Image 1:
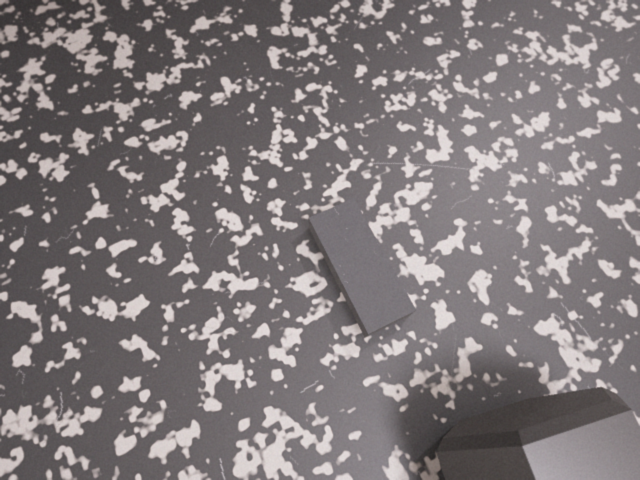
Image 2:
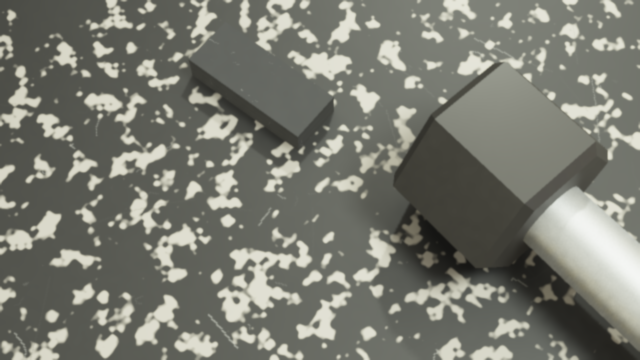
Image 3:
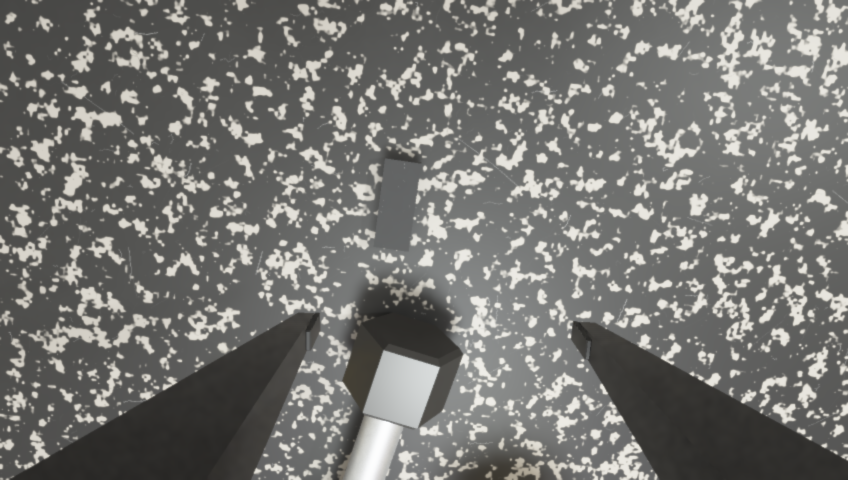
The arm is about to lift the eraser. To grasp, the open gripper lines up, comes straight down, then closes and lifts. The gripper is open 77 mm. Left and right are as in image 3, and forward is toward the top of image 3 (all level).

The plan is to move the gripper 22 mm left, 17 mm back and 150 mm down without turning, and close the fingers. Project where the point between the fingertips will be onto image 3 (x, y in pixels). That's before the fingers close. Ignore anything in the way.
[395, 258]

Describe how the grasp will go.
The fingers miss it, and close on air.

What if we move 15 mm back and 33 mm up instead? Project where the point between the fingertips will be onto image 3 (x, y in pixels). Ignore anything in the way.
[451, 429]

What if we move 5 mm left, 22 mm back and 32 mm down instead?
[428, 348]

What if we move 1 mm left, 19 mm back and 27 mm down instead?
[438, 347]
